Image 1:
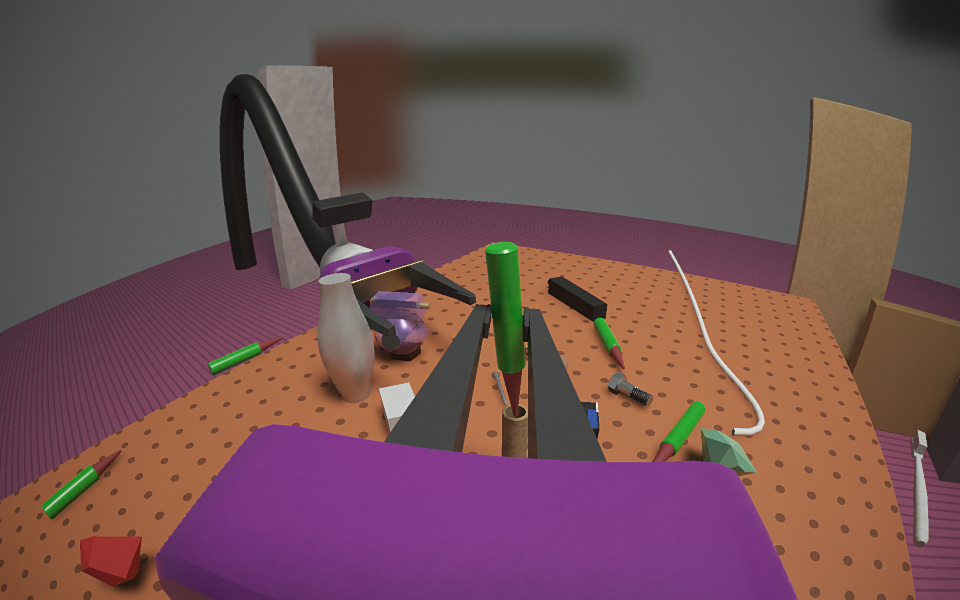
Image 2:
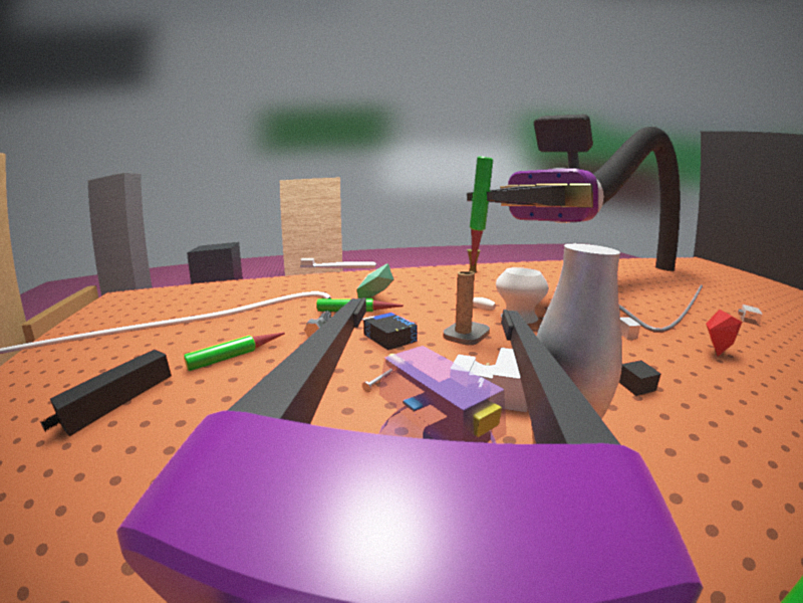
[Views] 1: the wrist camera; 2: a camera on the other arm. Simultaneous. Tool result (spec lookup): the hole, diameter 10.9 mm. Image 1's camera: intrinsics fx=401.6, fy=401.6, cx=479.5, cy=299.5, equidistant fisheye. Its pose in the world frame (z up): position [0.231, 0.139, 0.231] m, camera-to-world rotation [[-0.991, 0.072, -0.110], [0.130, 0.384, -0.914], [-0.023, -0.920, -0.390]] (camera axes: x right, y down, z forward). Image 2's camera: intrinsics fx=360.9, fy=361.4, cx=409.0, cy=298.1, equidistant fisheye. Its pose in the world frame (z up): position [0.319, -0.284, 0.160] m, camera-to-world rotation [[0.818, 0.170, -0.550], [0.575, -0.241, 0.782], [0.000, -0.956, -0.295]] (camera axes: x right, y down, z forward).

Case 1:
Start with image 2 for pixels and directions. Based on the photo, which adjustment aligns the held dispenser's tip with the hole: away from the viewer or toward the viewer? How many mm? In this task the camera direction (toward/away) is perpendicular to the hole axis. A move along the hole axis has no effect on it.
6 mm toward
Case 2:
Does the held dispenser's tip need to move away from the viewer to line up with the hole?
No
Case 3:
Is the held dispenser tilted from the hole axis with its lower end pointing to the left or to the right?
Left
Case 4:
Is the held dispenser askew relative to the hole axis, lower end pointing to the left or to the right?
Left
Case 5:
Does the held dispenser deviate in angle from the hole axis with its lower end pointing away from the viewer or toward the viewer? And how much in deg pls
1 degree away
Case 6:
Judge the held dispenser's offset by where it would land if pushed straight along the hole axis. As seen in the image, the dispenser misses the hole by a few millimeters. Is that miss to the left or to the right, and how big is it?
To the right, 5 mm
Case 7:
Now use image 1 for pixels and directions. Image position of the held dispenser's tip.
(515, 414)
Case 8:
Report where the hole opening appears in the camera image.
(515, 411)
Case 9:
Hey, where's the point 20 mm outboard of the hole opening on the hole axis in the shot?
(516, 381)
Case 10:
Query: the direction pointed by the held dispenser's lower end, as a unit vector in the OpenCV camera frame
[0.11, 0.90, 0.42]
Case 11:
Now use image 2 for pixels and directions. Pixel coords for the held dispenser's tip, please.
(472, 265)
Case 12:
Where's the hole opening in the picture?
(466, 272)
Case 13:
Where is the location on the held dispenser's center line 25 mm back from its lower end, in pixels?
(476, 236)
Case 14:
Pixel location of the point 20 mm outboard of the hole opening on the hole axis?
(466, 248)
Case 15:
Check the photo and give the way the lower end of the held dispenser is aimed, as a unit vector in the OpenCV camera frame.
[-0.08, 0.94, 0.33]
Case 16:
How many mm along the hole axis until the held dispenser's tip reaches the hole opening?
5 mm
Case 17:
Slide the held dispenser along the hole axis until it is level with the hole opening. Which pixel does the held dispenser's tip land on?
(472, 271)
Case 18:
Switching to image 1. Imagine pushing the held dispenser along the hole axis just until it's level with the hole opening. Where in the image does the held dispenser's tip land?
(515, 421)
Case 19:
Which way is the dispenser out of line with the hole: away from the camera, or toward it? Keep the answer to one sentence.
It is out of line toward the camera.
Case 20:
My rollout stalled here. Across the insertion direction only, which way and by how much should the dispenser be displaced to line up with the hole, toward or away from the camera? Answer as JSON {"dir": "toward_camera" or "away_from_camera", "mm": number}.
{"dir": "away_from_camera", "mm": 8}
